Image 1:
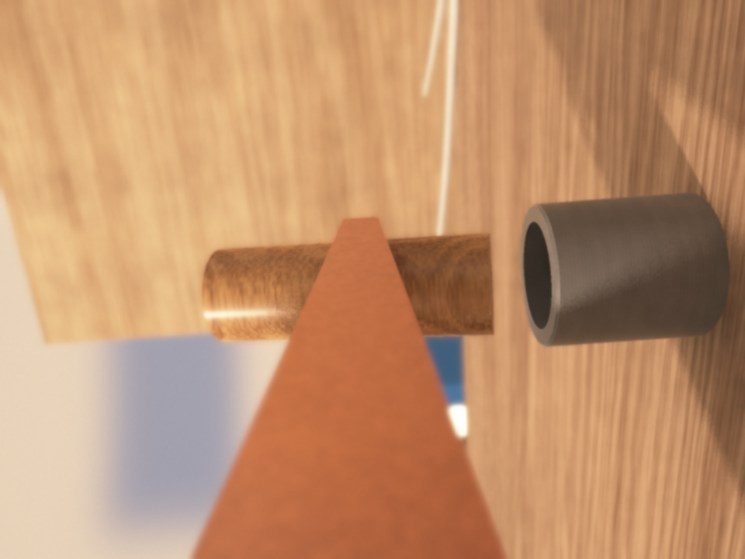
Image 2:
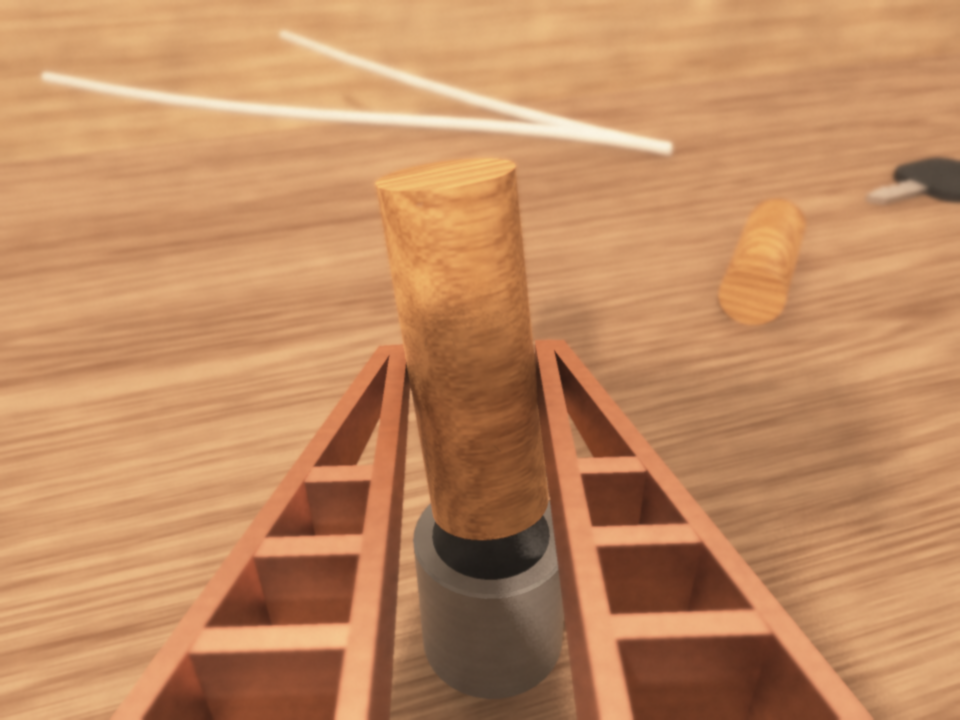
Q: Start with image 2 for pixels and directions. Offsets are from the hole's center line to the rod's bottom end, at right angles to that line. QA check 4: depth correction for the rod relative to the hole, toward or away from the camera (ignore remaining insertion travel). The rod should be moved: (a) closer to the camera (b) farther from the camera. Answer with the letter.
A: b
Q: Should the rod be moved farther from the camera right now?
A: Yes
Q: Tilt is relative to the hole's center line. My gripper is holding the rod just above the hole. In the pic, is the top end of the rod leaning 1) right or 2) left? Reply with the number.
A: 2
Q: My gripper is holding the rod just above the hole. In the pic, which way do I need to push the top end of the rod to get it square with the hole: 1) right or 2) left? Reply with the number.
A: 1
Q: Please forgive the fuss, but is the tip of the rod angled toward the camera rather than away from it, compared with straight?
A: Yes
